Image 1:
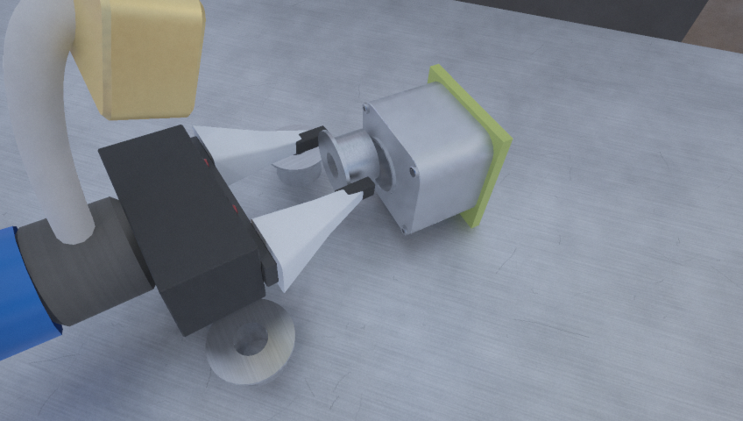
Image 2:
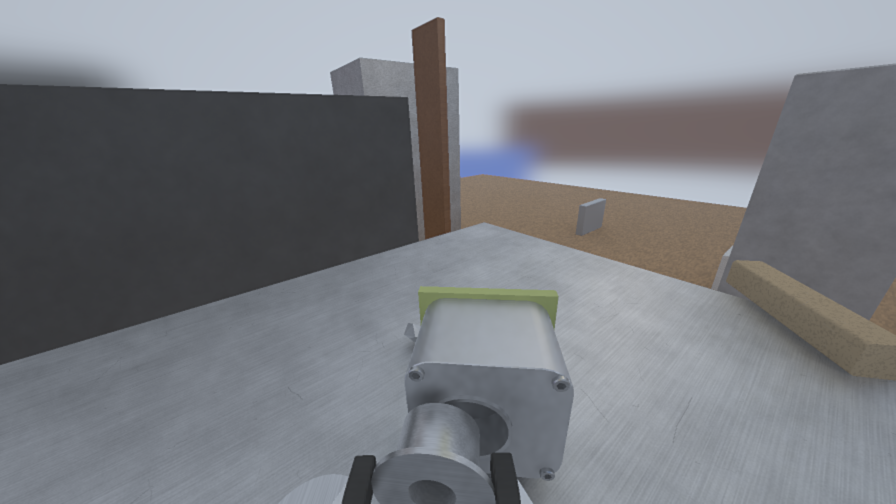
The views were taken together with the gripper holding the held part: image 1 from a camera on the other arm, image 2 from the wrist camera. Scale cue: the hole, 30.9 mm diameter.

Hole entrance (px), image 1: (378, 165)
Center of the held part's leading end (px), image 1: (367, 153)
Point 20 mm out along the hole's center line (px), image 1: (347, 177)
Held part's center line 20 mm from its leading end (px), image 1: (336, 164)
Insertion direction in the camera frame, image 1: [0.89, -0.35, 0.30]
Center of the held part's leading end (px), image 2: (441, 430)
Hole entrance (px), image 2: (468, 430)
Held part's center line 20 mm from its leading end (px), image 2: (432, 487)
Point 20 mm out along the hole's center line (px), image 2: (465, 486)
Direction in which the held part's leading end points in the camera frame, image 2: [0.12, -0.38, 0.92]
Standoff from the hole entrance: 1.7 mm
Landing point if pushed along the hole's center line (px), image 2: (441, 426)
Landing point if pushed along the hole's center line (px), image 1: (370, 152)
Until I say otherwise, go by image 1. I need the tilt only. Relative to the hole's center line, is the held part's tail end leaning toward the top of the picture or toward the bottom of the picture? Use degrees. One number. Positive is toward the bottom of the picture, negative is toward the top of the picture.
0.0
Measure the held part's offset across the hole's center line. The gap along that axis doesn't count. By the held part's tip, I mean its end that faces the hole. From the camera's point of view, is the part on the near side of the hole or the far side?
The far side.
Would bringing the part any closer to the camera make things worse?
No
